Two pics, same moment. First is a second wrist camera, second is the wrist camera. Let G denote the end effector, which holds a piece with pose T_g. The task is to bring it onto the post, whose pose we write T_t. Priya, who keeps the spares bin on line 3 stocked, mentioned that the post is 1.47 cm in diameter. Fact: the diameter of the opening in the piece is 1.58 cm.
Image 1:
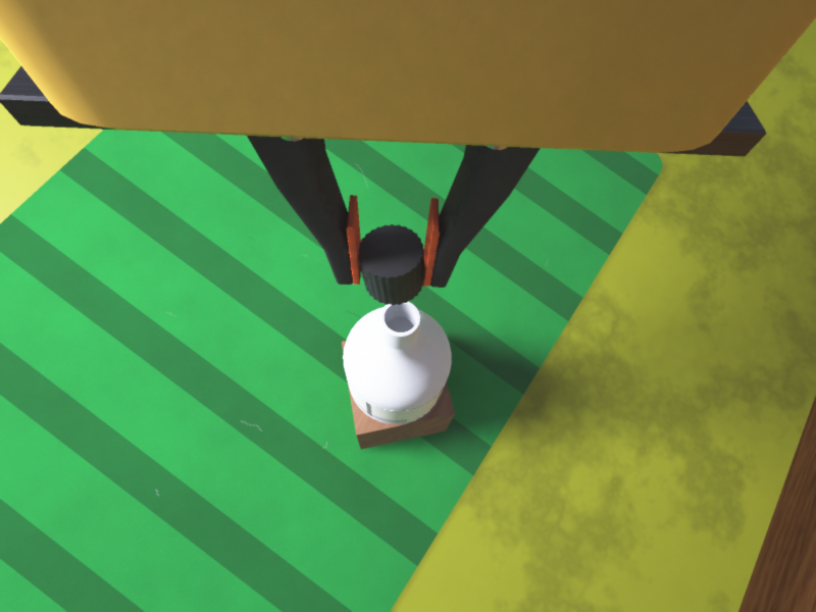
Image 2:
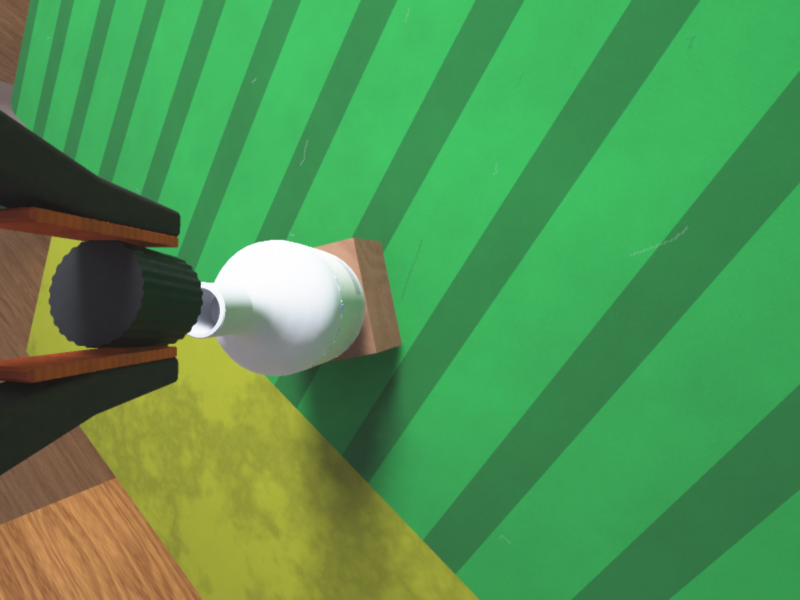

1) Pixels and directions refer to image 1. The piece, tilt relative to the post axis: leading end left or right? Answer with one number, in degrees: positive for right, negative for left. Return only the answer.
5.9

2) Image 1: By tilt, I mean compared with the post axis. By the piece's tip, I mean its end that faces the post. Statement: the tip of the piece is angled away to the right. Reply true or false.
true

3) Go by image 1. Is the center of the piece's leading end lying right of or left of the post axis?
Left

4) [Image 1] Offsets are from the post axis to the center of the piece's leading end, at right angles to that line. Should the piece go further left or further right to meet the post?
right

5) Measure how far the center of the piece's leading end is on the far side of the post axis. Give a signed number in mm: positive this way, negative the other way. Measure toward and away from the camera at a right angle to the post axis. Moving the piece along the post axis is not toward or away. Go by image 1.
5

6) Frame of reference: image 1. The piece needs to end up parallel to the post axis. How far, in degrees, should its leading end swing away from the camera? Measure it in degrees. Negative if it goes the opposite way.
1.9
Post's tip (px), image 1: (400, 317)
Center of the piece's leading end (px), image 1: (394, 279)
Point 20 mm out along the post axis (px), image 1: (402, 289)
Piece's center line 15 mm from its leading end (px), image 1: (390, 251)
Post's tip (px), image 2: (199, 310)
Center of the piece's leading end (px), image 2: (161, 300)
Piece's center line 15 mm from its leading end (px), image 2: (98, 292)
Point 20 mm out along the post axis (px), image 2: (133, 312)
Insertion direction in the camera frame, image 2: [0.21, 0.00, 0.98]
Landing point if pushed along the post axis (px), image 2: (216, 300)
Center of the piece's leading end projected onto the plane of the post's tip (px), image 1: (393, 304)
